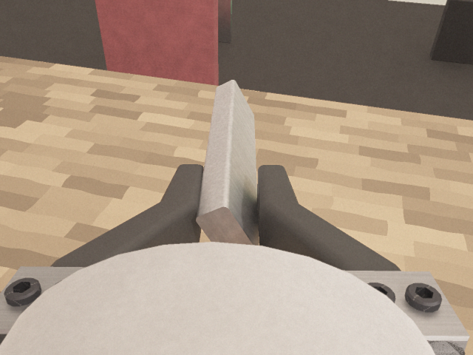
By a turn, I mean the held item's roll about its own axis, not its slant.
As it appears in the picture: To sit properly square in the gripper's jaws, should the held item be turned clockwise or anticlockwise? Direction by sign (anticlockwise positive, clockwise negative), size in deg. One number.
-27
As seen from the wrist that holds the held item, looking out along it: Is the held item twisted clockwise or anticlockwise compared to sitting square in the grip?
anticlockwise
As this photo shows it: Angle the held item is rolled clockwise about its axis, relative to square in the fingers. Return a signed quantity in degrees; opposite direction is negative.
-27
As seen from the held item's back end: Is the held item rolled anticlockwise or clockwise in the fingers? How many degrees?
anticlockwise, 27 deg
